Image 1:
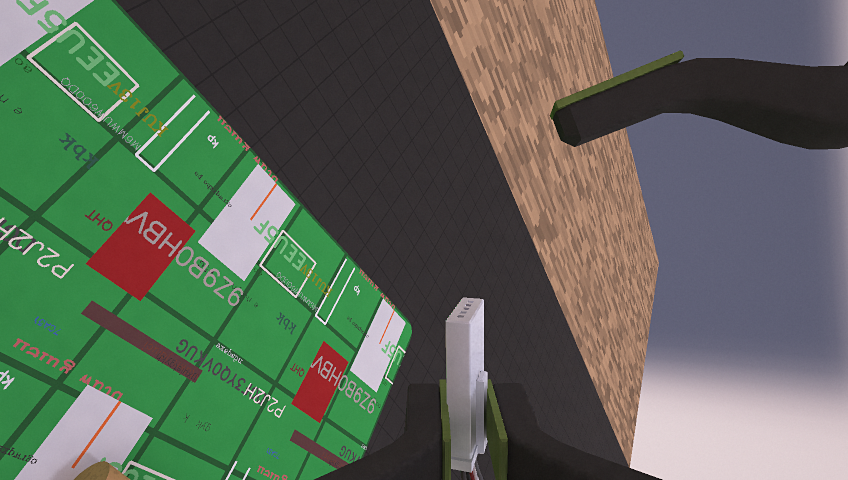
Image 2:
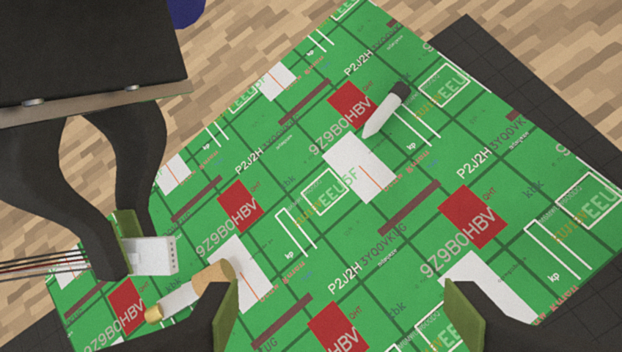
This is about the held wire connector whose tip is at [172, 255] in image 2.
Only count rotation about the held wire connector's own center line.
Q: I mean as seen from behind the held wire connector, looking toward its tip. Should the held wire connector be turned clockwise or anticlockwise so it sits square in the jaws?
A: clockwise
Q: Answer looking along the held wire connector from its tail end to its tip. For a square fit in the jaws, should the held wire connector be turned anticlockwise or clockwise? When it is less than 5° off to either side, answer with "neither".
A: clockwise
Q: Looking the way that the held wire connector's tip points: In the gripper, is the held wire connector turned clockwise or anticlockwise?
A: anticlockwise
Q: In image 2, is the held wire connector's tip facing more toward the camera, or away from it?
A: toward
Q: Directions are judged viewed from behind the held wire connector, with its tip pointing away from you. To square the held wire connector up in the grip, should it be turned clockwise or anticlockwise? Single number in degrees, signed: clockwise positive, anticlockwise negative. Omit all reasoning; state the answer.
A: +17
